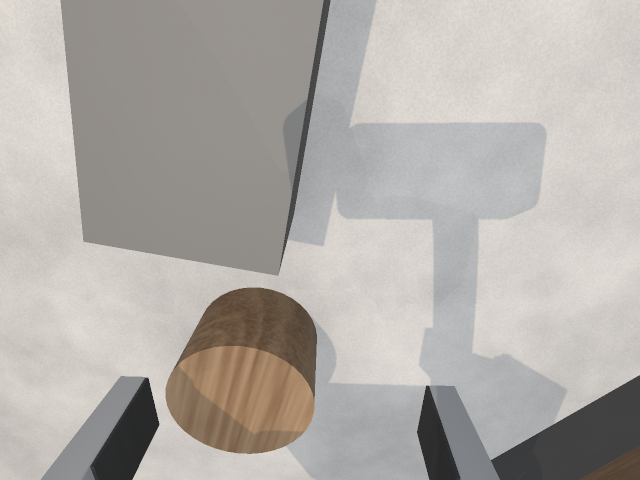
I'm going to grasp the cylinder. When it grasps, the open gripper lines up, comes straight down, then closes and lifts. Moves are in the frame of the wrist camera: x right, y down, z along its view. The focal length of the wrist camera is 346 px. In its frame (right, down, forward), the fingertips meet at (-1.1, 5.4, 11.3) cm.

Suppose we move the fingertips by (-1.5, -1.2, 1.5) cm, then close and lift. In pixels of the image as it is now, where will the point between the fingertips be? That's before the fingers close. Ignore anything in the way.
(250, 353)

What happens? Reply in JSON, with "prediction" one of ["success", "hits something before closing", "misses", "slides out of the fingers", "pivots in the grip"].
{"prediction": "success"}

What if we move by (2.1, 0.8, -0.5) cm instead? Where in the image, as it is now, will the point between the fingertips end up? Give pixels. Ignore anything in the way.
(354, 437)

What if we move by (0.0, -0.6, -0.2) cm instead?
(286, 389)

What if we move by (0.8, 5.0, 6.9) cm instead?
(314, 437)

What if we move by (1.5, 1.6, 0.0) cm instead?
(333, 455)
